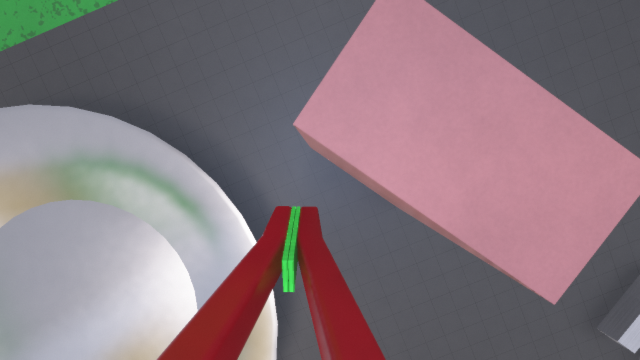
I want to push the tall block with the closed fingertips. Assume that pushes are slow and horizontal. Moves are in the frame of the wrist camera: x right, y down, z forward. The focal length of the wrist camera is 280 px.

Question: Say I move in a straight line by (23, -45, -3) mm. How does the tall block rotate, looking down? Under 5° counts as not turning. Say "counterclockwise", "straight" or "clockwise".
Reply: clockwise

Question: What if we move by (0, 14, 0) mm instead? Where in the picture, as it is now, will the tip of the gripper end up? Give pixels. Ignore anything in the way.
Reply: (296, 248)

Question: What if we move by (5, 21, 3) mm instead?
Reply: (307, 262)

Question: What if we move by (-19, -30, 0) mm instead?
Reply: (256, 153)
